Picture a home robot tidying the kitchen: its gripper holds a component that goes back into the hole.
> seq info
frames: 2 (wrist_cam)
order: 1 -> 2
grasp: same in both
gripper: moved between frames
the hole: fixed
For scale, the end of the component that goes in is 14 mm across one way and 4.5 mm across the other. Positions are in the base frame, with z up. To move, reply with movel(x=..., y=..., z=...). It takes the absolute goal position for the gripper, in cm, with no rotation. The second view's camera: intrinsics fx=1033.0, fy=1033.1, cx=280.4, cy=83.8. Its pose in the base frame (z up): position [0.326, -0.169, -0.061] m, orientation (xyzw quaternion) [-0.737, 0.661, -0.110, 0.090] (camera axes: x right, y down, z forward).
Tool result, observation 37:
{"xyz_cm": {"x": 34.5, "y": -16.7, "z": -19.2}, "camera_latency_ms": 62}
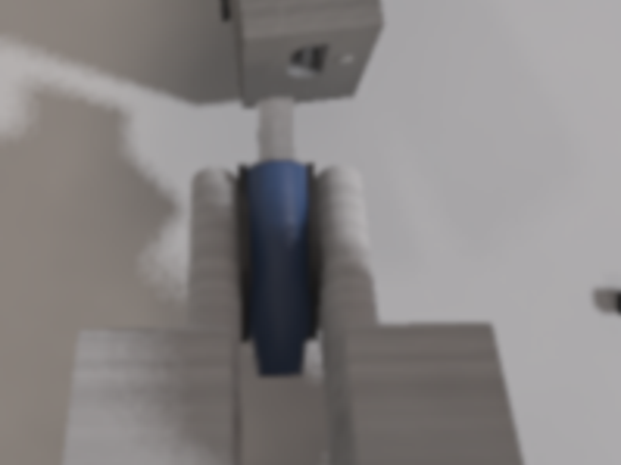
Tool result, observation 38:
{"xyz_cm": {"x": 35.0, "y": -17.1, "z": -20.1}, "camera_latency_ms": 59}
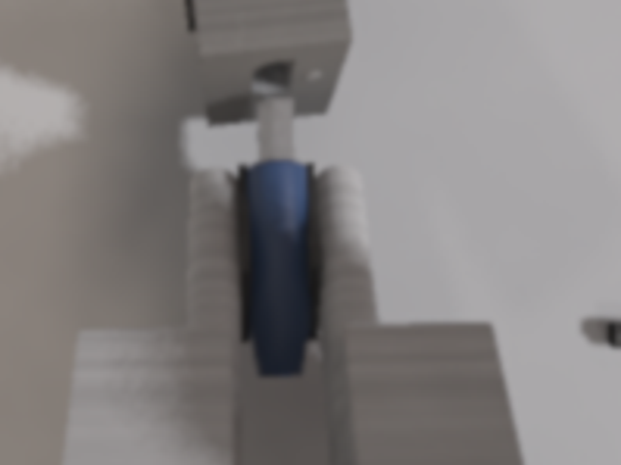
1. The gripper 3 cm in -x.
movel(x=32.0, y=-17.1, z=-20.1)
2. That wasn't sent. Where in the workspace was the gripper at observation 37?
{"x": 34.5, "y": -16.7, "z": -19.2}
